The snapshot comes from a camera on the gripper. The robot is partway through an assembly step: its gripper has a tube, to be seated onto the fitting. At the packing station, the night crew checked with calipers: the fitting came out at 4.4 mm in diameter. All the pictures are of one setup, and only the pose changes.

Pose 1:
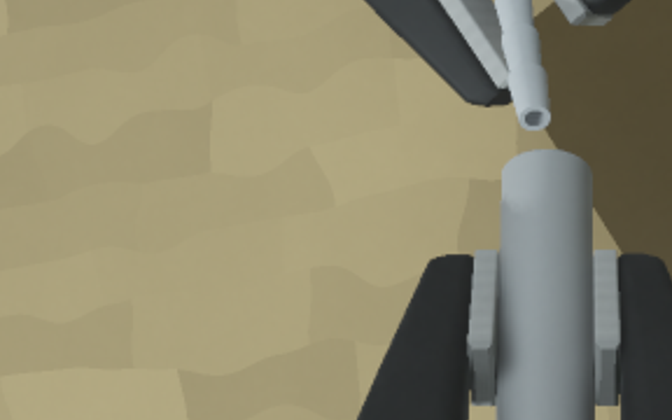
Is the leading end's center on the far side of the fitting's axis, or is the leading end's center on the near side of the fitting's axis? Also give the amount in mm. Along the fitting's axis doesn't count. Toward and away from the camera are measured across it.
2 mm to the far side
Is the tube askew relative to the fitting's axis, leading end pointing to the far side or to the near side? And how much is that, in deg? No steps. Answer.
13 degrees to the near side
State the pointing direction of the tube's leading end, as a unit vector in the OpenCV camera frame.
[0.00, -0.88, 0.48]
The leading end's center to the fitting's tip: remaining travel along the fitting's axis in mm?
7 mm

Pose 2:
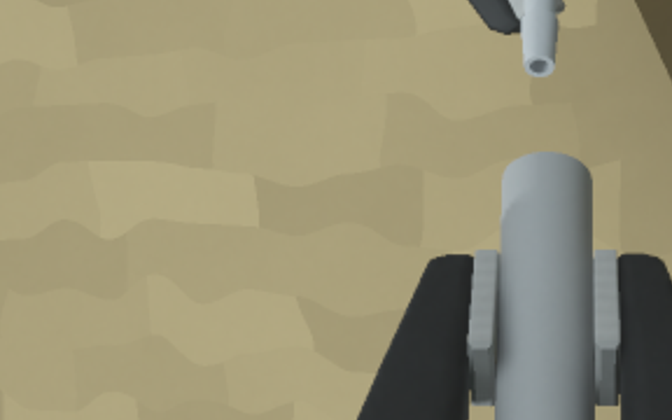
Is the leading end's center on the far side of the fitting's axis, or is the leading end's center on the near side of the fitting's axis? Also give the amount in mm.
0 mm
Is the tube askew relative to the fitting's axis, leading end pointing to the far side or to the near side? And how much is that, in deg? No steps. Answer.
0 degrees
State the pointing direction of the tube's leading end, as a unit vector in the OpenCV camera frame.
[0.00, -0.82, 0.57]
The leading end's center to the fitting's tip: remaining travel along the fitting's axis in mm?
17 mm

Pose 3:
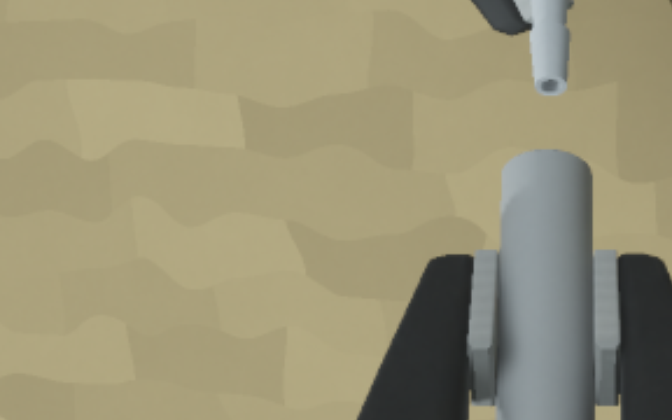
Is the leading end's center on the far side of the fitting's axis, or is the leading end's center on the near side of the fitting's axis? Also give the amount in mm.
4 mm to the far side
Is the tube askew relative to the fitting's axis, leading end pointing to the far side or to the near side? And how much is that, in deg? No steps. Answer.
1 degree to the near side
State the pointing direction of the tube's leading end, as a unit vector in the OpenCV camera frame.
[0.00, -0.88, 0.48]
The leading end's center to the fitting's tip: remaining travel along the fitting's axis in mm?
8 mm

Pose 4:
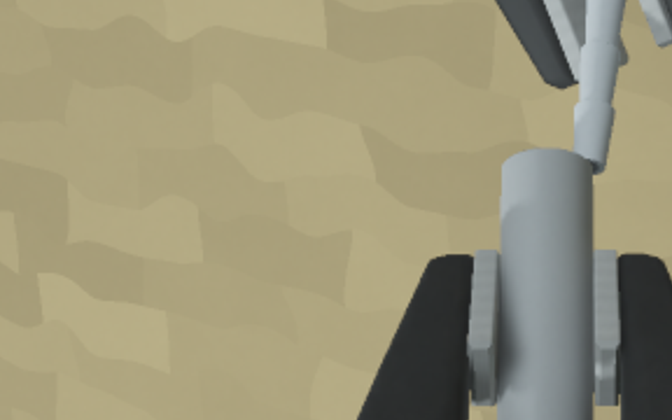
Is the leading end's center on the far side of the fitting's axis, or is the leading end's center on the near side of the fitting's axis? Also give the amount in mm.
0 mm
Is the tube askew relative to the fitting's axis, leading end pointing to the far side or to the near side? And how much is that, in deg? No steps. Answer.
3 degrees to the near side
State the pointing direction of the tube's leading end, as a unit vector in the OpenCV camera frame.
[0.00, -0.93, 0.36]
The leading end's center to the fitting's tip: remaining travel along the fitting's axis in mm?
1 mm

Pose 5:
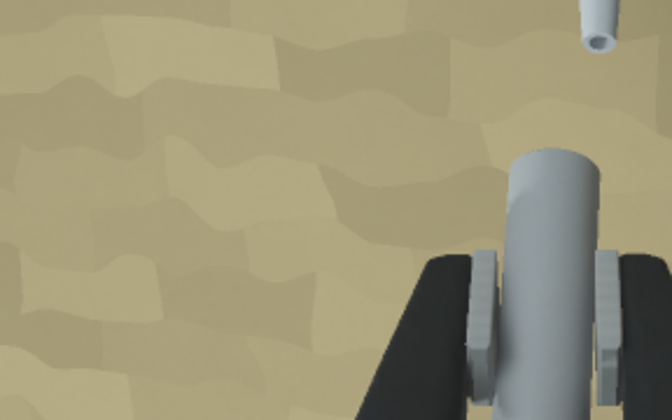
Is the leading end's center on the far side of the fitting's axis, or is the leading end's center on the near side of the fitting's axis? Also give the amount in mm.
10 mm to the far side
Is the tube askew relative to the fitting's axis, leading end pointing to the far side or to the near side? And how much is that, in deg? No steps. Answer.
1 degree to the near side
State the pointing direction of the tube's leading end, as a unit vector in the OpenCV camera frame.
[0.04, -0.90, 0.44]
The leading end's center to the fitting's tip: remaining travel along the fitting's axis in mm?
9 mm

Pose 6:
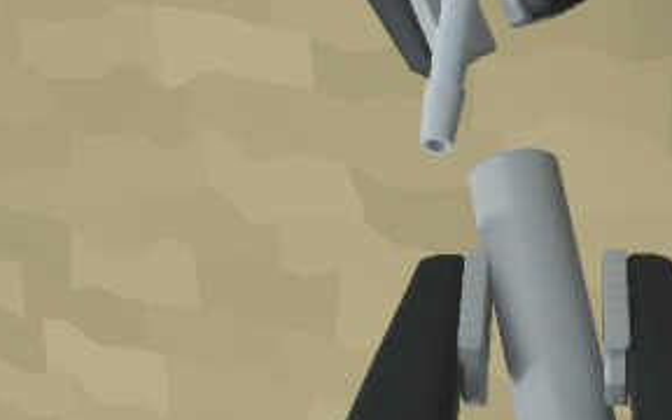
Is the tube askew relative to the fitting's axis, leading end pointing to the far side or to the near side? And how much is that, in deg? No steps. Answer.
5 degrees to the near side
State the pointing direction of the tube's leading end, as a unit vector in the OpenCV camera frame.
[-0.20, -0.93, 0.31]
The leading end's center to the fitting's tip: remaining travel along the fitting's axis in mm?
2 mm

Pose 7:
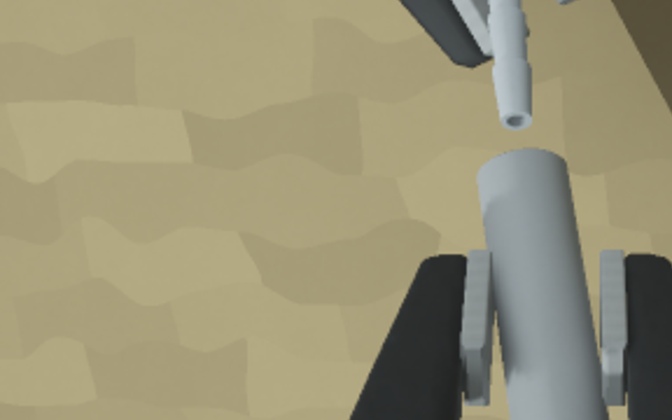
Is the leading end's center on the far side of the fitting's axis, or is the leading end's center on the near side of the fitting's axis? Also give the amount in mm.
3 mm to the near side
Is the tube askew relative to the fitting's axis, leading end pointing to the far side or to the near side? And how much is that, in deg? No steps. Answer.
5 degrees to the near side
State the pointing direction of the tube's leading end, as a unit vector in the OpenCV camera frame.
[-0.15, -0.91, 0.40]
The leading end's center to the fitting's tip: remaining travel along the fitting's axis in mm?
8 mm

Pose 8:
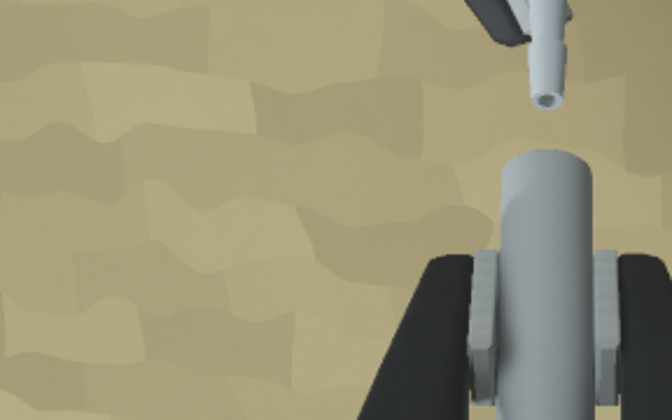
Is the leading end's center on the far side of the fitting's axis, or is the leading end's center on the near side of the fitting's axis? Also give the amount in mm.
0 mm
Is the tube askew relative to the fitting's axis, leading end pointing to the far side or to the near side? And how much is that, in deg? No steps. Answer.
0 degrees
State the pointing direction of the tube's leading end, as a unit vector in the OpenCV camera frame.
[0.00, -0.88, 0.48]
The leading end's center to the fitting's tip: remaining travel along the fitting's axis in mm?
9 mm
